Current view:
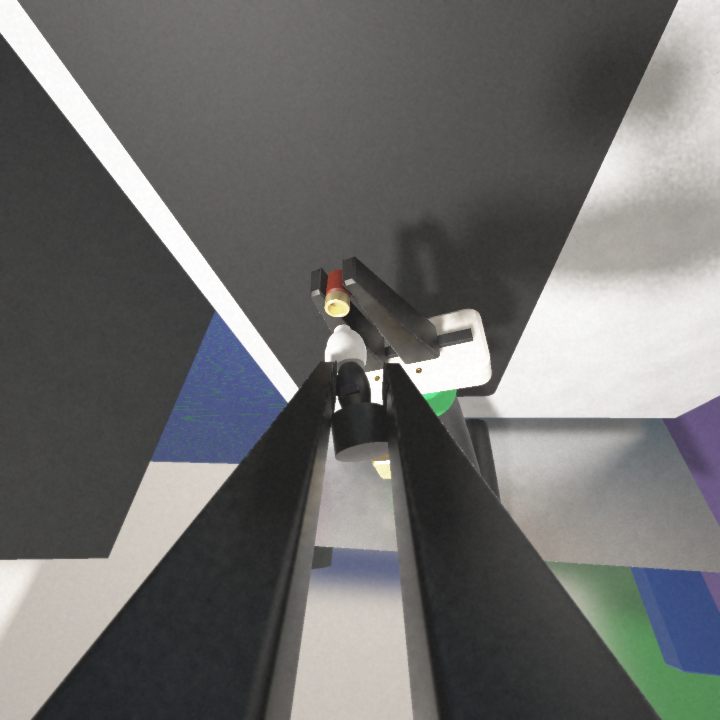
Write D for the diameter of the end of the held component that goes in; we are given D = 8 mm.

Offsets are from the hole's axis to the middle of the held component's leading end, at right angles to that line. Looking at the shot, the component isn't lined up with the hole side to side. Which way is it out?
Right
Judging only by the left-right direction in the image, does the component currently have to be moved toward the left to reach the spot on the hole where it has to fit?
Yes
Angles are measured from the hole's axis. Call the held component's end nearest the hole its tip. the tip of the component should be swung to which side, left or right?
right
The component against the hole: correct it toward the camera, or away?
toward the camera
